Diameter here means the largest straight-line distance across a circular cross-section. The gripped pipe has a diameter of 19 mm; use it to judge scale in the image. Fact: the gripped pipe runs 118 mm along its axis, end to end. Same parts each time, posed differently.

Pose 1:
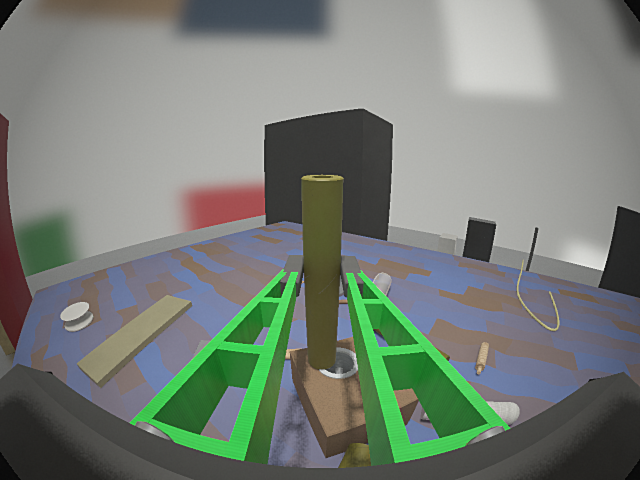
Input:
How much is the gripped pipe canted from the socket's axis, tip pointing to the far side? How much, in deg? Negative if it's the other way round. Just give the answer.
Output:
5.3
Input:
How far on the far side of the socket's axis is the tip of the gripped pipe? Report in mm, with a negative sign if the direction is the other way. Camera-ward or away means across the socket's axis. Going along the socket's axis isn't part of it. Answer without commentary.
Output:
0.6
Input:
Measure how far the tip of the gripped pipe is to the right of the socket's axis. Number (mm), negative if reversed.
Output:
-11.1
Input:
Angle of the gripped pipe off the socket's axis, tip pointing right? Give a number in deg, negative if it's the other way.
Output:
0.3
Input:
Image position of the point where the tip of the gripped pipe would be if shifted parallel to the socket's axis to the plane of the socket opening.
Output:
[321, 360]
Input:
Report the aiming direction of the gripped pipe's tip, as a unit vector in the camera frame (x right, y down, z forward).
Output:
[0.00, 0.93, 0.37]
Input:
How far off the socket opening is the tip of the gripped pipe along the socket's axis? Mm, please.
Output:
1.6 mm

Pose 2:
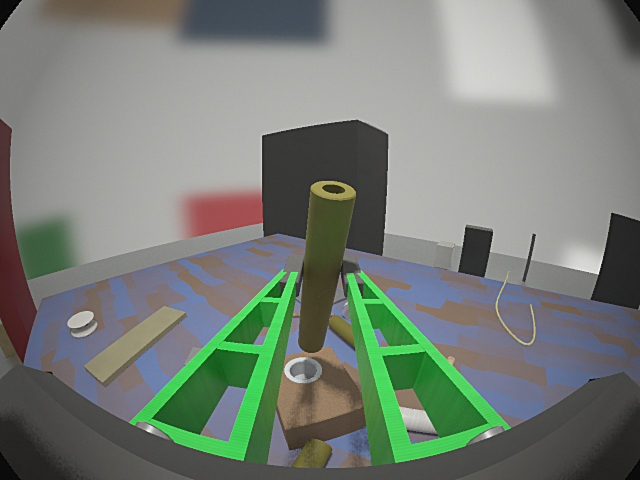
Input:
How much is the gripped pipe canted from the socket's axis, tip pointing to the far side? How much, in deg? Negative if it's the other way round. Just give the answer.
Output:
20.6
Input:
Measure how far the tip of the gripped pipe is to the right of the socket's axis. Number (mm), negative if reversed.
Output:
6.6
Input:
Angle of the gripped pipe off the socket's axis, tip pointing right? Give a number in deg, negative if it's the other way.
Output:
-4.2
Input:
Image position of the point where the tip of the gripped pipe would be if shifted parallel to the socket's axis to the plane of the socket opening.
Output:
[311, 369]
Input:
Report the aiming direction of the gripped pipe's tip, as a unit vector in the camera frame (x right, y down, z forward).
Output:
[-0.11, 0.81, 0.57]
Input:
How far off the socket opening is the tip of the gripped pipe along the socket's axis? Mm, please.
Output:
29.9 mm

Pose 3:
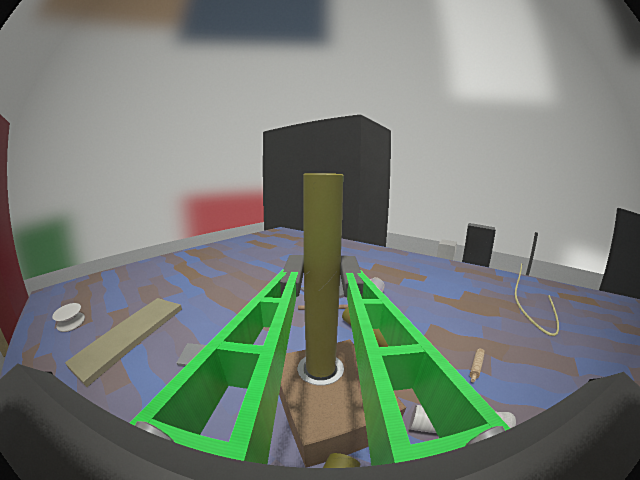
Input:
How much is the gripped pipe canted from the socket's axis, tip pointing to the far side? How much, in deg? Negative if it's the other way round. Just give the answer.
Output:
0.0
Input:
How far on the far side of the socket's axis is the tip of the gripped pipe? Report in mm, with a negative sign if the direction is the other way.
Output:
0.0
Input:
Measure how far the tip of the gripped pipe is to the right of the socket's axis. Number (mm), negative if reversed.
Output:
0.0
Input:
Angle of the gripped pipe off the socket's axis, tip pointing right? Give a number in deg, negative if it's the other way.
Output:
0.0
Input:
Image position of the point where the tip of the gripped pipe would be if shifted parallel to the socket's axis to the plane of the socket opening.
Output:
[320, 367]
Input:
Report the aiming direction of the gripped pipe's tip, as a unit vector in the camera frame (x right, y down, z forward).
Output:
[-0.01, 0.97, 0.26]
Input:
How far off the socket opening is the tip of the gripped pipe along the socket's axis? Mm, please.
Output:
0.8 mm

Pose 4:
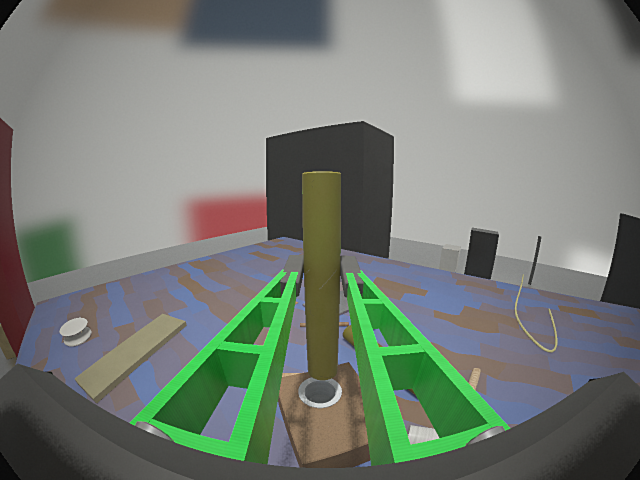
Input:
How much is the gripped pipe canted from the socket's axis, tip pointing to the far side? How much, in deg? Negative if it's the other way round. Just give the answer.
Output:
-2.2
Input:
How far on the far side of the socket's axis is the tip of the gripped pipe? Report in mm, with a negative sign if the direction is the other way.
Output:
-0.8
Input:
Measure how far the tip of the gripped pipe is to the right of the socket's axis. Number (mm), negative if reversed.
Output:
1.6
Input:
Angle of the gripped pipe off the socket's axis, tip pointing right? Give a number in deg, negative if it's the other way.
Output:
0.7
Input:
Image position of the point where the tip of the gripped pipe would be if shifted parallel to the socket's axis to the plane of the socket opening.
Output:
[322, 391]
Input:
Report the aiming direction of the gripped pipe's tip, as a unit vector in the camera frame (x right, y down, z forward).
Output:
[0.00, 0.98, 0.21]
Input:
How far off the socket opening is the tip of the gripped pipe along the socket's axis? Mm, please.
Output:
22.3 mm

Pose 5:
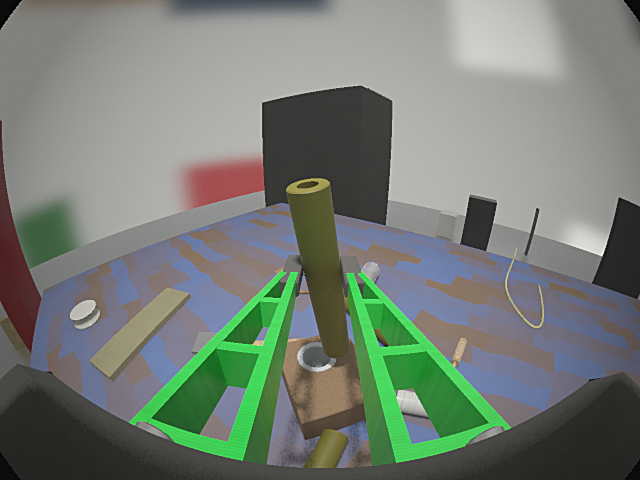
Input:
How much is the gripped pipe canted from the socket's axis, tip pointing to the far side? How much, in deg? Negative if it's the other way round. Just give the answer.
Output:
8.1
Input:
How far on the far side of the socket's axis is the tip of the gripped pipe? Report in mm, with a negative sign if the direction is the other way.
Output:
-3.8
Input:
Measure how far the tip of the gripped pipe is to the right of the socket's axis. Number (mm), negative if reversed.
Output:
14.2
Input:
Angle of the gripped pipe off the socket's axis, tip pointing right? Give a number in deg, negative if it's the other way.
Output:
7.9
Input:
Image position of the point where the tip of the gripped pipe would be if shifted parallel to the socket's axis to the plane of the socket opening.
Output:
[335, 360]
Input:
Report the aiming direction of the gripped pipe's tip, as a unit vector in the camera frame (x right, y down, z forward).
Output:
[0.14, 0.85, 0.51]
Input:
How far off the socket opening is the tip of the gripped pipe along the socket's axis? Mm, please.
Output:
15.2 mm

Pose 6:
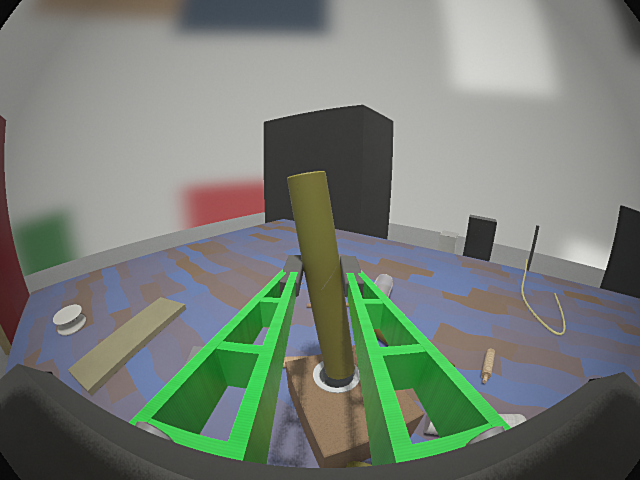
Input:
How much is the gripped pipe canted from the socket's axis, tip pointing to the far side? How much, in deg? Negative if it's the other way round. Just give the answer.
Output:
-4.3
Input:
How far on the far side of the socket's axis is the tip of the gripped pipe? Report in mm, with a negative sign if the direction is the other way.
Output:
2.5
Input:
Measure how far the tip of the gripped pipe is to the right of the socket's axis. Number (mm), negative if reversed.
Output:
1.8
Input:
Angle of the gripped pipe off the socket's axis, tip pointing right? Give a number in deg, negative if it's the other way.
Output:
10.7
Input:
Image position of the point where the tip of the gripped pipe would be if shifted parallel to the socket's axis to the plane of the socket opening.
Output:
[339, 371]
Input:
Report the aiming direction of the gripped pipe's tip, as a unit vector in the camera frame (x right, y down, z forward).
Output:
[0.16, 0.97, 0.20]
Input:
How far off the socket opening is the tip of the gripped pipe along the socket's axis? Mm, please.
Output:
2.4 mm

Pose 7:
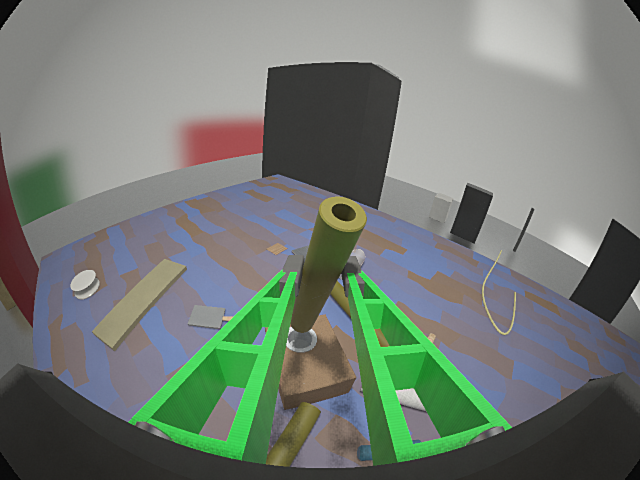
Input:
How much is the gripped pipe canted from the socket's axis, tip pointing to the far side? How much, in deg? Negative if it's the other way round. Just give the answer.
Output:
18.9
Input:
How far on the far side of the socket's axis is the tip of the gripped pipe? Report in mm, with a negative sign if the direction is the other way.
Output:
-6.1
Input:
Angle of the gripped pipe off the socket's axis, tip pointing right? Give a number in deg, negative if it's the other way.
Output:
-6.0
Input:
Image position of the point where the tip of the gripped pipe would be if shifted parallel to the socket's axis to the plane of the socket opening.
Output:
[300, 343]
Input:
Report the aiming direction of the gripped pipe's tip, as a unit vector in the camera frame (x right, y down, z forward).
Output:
[-0.21, 0.63, 0.75]
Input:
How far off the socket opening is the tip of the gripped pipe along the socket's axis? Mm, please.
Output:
31.4 mm

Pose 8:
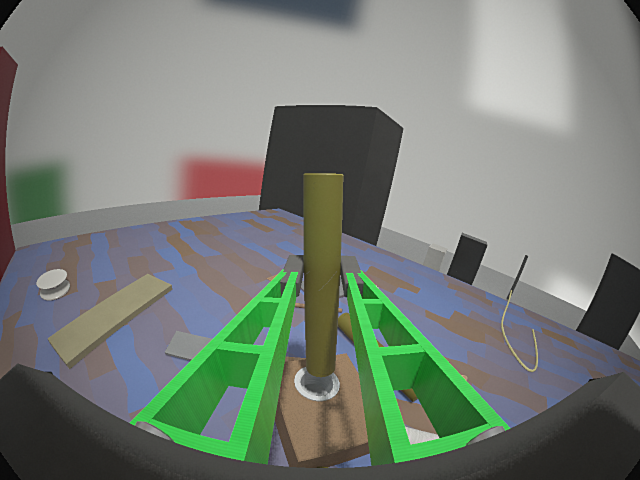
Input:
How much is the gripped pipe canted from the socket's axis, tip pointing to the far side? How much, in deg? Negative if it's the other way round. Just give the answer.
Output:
-2.3
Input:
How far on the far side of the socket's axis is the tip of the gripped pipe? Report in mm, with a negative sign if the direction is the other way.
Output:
5.8
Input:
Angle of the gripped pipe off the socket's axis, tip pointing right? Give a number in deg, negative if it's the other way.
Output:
10.4
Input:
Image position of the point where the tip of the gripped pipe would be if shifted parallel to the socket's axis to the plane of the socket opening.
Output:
[318, 375]
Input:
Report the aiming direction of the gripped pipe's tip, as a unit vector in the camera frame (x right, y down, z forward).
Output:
[-0.01, 0.97, 0.26]
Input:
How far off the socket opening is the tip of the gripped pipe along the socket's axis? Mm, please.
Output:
9.7 mm
